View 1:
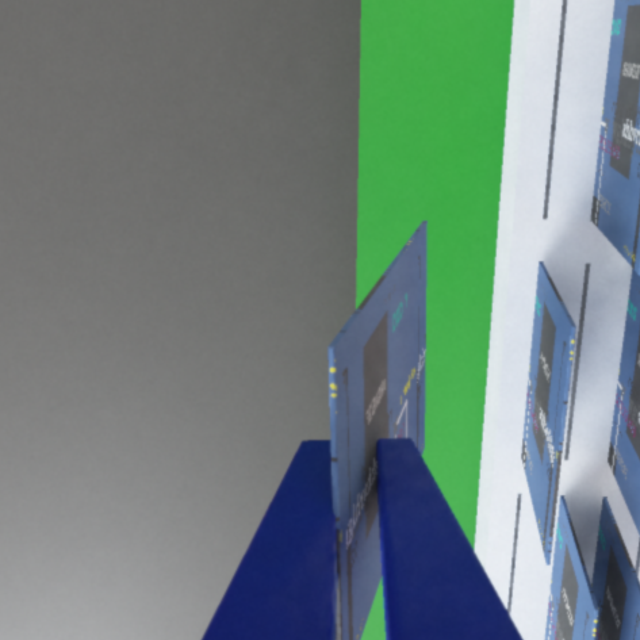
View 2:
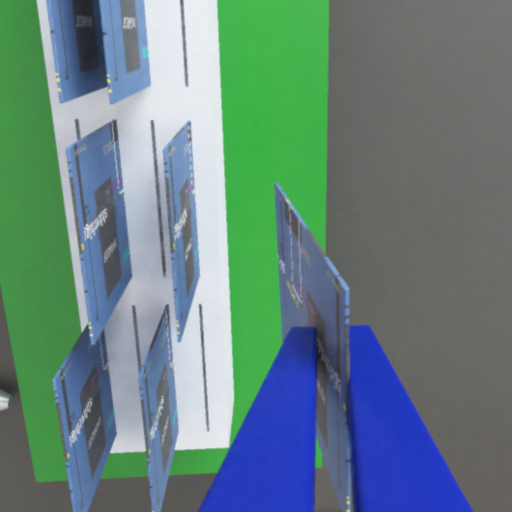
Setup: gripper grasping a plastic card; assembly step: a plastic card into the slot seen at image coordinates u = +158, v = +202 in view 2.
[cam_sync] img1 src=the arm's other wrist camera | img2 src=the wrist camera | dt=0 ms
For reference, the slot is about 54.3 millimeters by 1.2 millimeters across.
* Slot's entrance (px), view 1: (576,366)
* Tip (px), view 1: (424,339)
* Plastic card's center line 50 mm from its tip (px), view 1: (383,427)
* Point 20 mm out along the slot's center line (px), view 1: (590,395)
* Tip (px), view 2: (279,266)
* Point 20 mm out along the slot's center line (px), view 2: (148,218)
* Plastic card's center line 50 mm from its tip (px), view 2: (311,335)
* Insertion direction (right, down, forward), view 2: [-0.13, -0.36, 0.92]
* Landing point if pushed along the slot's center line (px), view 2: (278,241)
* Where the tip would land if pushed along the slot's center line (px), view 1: (423,307)
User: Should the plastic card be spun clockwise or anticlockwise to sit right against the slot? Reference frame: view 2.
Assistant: clockwise
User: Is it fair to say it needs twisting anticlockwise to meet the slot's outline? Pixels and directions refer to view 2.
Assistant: No
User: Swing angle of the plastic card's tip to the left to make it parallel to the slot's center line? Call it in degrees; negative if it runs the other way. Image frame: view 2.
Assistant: -8.0
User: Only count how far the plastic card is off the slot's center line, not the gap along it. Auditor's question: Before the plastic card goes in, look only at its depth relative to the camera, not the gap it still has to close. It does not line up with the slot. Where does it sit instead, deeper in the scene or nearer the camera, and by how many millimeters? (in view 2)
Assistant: Deeper in the scene, 2.4 mm
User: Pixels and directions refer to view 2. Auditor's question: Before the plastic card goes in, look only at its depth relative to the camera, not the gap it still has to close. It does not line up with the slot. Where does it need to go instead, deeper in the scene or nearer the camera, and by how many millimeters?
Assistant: Nearer the camera, 2.4 mm
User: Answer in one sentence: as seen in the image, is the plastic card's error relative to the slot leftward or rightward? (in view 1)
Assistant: Its error is leftward.
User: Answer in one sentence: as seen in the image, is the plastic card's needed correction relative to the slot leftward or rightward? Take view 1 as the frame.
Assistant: Its needed correction is rightward.
